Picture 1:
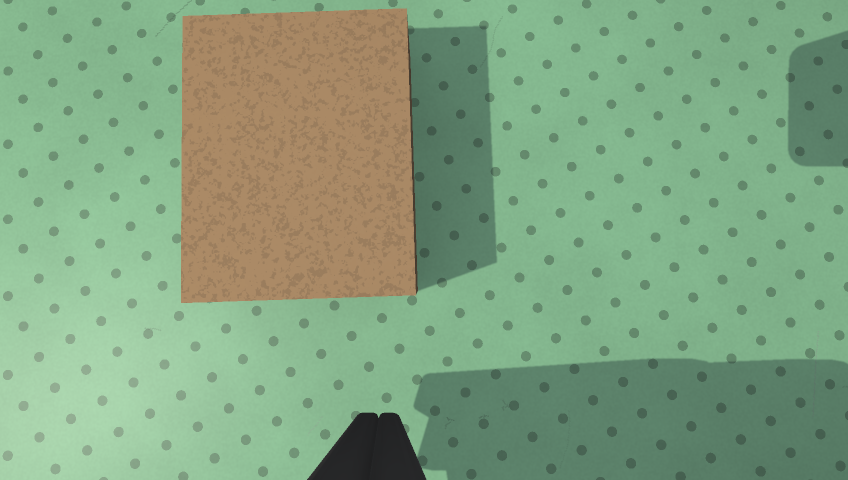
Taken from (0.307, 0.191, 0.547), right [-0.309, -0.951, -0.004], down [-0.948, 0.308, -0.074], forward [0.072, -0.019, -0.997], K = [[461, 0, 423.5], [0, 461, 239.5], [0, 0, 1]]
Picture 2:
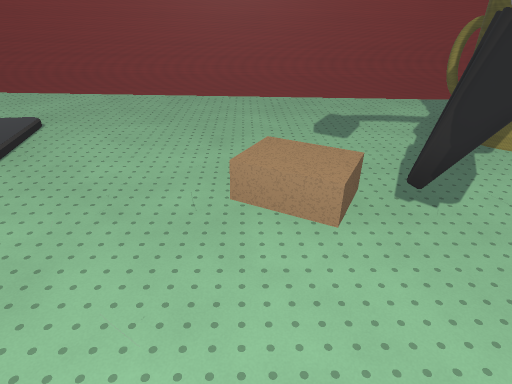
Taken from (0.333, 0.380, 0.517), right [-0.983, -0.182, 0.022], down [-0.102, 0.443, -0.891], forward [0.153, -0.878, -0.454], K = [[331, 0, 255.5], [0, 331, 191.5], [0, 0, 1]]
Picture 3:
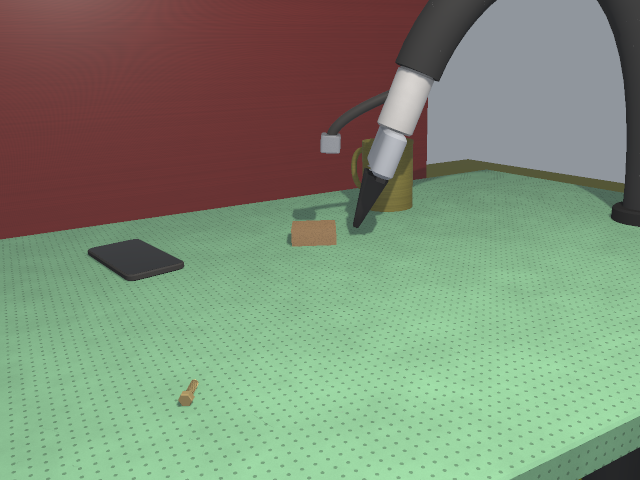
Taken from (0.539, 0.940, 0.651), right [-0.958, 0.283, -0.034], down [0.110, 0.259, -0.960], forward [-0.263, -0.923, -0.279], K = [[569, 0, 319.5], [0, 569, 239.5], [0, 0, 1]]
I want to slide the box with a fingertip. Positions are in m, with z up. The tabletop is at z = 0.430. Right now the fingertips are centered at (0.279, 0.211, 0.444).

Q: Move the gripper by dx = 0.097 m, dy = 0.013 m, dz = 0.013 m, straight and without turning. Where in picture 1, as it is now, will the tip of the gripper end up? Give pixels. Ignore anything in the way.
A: (166, 1)

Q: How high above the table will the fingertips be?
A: 0.027 m

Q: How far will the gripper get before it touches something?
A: About 0.028 m
